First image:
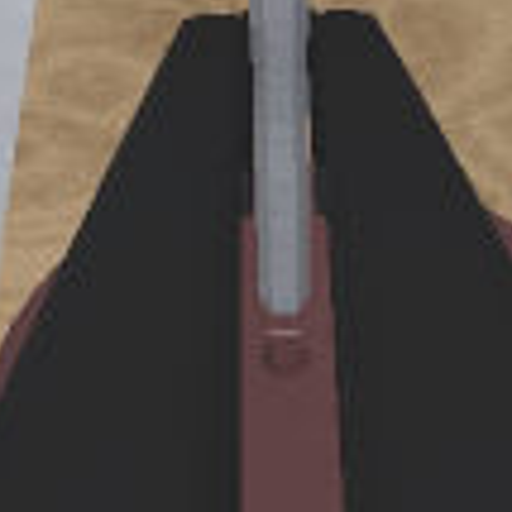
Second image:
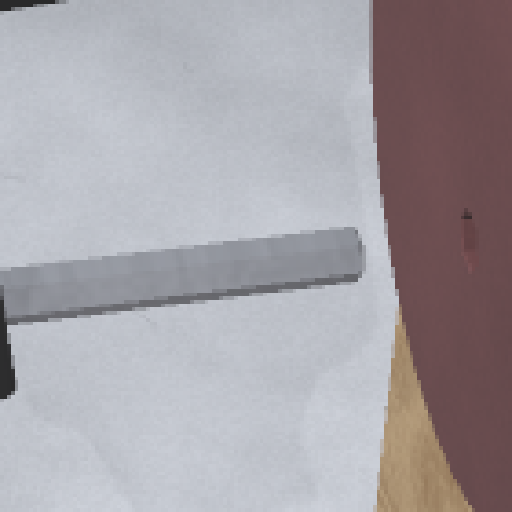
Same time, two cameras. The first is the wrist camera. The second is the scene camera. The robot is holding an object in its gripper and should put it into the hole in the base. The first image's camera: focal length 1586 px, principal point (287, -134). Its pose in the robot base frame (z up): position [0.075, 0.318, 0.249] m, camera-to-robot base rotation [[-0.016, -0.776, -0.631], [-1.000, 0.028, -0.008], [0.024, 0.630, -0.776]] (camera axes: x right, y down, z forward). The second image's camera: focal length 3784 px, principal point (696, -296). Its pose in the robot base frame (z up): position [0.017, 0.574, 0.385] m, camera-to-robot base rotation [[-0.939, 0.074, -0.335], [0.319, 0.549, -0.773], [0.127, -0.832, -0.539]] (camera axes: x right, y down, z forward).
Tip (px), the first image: (284, 297)
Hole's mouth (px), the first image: (285, 354)
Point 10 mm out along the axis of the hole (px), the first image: (284, 300)
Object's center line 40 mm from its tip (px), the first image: (279, 32)
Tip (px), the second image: (358, 253)
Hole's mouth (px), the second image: (469, 241)
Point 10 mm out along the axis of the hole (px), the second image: (367, 254)
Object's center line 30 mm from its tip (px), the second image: (38, 293)
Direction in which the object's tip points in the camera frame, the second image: [0.94, -0.07, 0.33]
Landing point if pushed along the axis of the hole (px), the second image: (469, 239)
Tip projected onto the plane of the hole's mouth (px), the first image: (285, 356)
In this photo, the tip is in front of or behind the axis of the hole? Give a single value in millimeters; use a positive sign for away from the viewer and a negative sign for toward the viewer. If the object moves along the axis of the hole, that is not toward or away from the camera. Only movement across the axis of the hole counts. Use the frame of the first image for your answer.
0
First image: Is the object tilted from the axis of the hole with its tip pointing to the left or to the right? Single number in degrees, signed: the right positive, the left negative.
0
